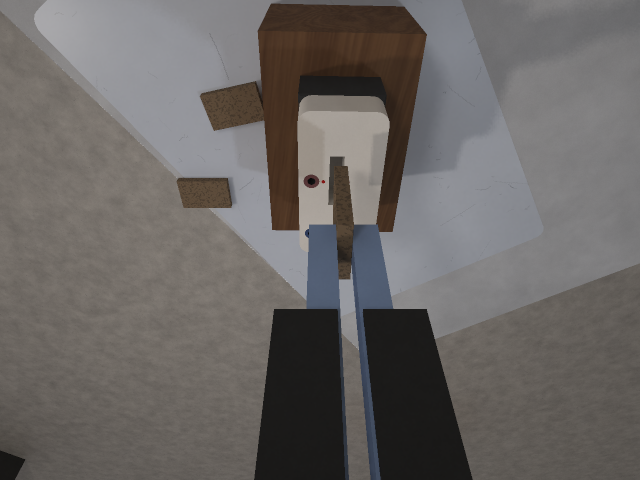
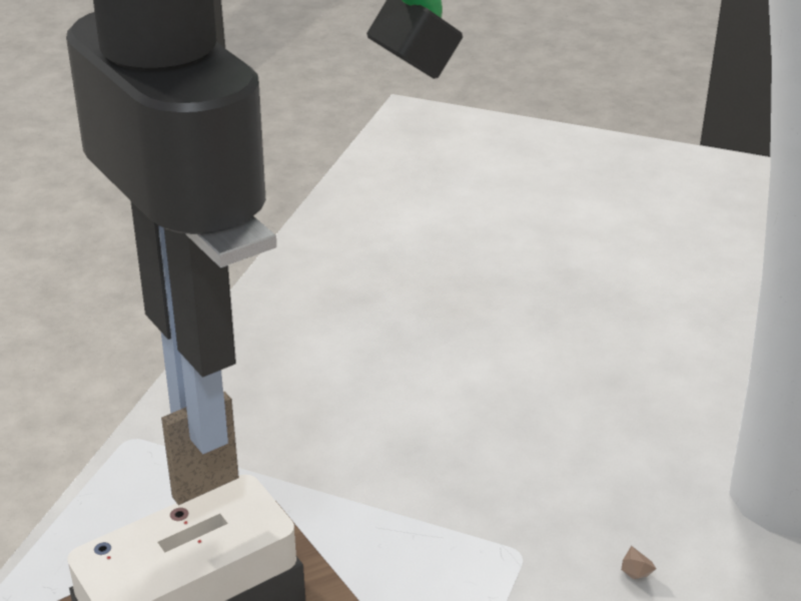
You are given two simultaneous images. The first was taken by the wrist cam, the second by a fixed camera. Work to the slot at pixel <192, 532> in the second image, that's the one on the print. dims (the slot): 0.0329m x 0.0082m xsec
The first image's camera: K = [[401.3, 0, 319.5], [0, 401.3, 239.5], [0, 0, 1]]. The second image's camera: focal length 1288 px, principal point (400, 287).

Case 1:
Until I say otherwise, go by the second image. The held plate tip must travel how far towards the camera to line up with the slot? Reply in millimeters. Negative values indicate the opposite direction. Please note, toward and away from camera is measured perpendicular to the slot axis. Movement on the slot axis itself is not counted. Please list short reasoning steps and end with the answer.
The second image: tip at (205, 487), slot at (192, 532)
The first image: tip at (339, 192), slot at (336, 181)
Let g be the gap along the axis, d the offset away from the second image's camera, and s the offset to the right in the second image
s ≈ 8.5 mm
In the second image it looks 19.1 mm out along the axis: 0.7 g + 0.71 d - 0.01 s = 19.1
In the first image it looks 5.7 mm out along the axis: 0.53 g - 0.39 d - 0.76 s = 5.7
Solving: g = 24.8 mm, d = 2.6 mm
Final answer: +2.6
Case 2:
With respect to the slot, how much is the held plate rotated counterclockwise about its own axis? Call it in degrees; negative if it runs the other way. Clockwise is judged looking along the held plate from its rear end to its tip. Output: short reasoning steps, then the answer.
Across its tip, its midline runs from (175, 501) to (235, 474)
Matched to the slot, that would run from (174, 501) to (236, 474)
So it's rolled about 1° counterclockwise
Final answer: +1
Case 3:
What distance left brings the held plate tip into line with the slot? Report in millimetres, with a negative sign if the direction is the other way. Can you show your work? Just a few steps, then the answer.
Tip at (205, 487), slot at (192, 532)
Gap along the axis ≈ 24.8 mm
Pushed straight in, it lands at (210, 526)
Its miss has a component of 18.3 px right
Scale that way ≈ 2.17 px/mm
Offset = 18.3 / 2.17 = 8.4 mm
Final answer: +8.4
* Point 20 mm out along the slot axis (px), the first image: (337, 201)
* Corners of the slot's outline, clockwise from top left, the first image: (330, 156), (344, 156), (341, 205), (328, 204)
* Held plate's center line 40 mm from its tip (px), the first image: (343, 241)
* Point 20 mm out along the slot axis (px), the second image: (188, 501)
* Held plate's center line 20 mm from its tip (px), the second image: (202, 455)
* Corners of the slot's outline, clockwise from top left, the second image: (157, 541), (220, 513), (228, 523), (164, 552)
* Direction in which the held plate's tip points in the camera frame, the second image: [-0.01, 0.82, 0.57]
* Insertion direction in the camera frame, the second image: [0.00, 0.82, 0.58]
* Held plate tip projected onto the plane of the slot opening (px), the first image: (338, 168)
